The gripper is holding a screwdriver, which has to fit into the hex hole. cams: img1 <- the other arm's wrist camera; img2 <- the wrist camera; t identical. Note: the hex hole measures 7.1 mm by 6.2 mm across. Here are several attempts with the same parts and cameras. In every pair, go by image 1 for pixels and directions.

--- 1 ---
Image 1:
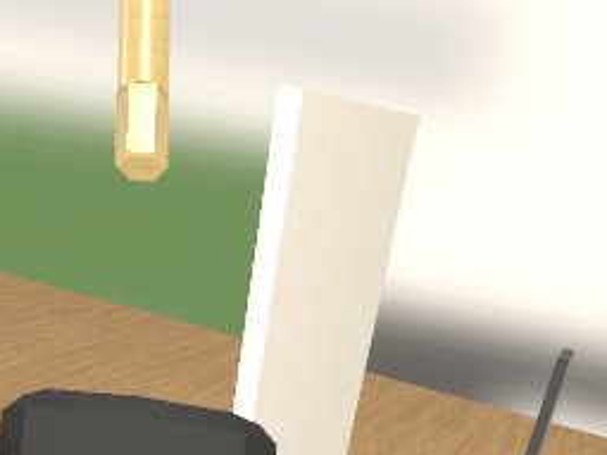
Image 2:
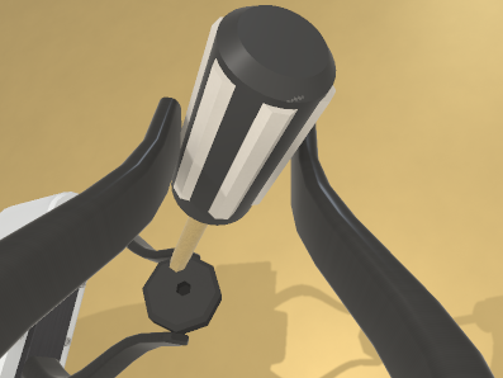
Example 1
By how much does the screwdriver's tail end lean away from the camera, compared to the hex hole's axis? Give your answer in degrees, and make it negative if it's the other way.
15

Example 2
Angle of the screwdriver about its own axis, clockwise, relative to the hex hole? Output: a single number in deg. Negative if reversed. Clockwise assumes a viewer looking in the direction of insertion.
0

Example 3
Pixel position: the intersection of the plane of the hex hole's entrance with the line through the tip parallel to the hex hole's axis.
[117, 406]

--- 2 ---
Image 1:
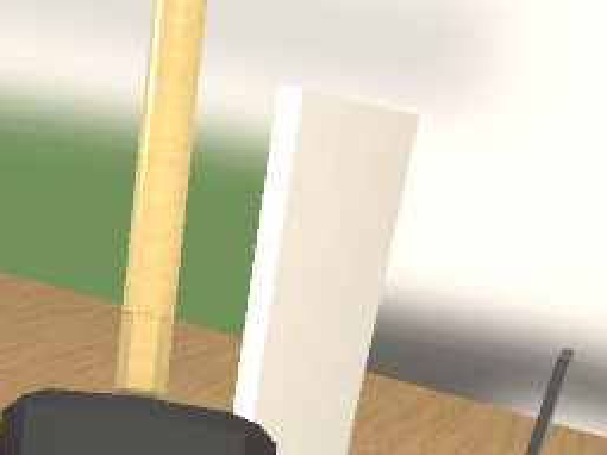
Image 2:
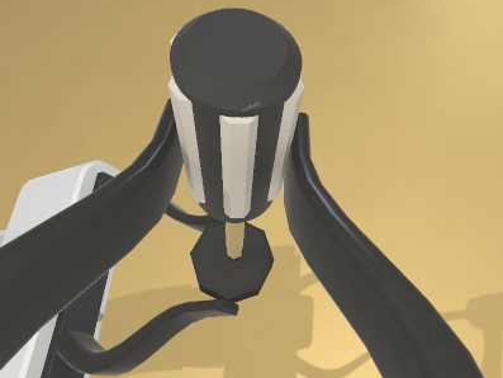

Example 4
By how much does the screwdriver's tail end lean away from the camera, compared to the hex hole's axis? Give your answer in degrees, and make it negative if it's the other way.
0

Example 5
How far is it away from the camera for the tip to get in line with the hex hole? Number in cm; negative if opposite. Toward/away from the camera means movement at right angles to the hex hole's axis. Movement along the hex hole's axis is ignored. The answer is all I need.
0.0

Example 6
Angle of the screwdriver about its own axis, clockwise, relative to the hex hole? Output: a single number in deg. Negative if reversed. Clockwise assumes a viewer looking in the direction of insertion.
0

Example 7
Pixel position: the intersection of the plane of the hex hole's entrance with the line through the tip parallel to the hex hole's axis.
[138, 409]

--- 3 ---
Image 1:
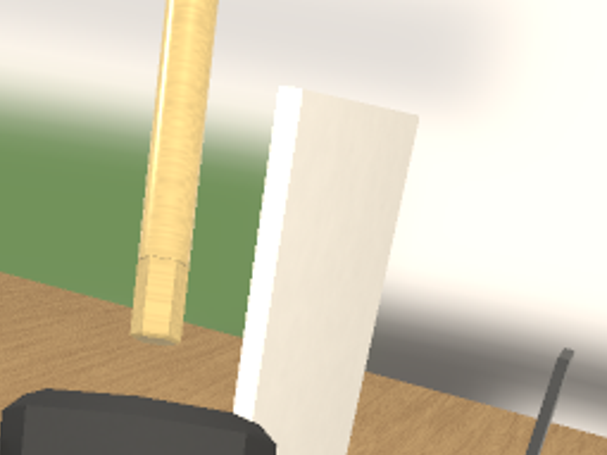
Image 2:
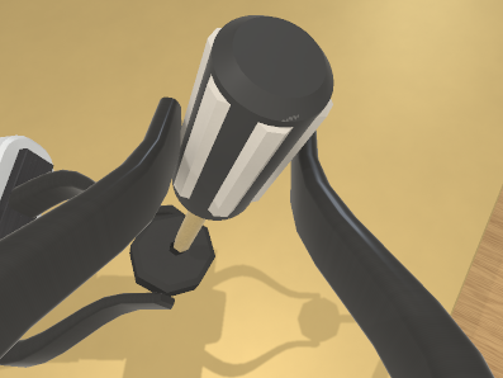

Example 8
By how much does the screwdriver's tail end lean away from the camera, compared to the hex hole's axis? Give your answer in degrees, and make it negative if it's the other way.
0

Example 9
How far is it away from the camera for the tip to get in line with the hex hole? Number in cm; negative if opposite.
-0.1

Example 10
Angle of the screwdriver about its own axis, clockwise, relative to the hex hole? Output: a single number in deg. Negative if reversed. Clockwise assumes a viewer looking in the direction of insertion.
0

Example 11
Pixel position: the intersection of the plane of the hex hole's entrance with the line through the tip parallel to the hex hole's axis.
[147, 411]
